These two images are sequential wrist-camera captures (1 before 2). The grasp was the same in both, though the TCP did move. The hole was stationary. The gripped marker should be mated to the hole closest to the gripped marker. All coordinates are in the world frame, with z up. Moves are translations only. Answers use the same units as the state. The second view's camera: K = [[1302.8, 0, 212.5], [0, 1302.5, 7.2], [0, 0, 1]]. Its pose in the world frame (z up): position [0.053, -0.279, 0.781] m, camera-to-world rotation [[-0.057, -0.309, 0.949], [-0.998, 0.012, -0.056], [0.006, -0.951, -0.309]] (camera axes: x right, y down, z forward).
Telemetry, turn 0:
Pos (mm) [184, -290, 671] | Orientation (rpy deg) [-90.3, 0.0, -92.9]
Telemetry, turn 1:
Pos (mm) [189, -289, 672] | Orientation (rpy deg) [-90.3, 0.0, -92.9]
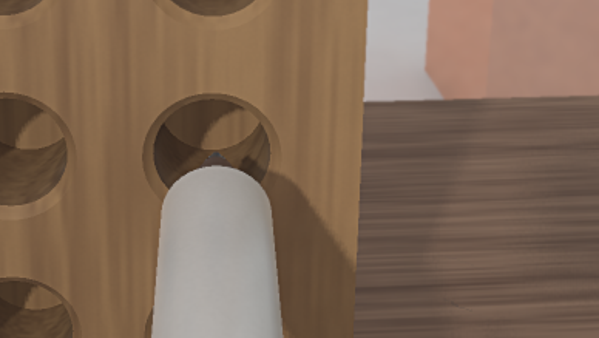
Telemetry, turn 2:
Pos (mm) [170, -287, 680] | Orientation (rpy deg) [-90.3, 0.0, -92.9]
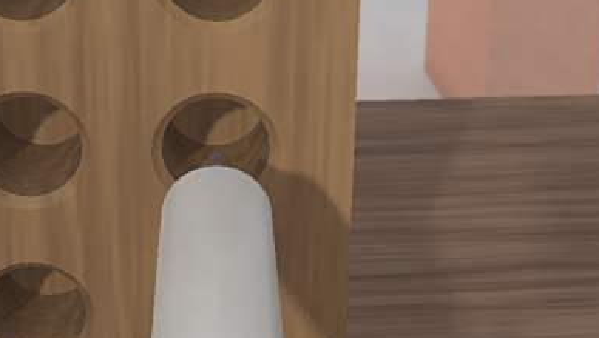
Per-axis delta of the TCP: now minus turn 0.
[-14, 3, 9]

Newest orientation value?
[-90.3, 0.0, -92.9]
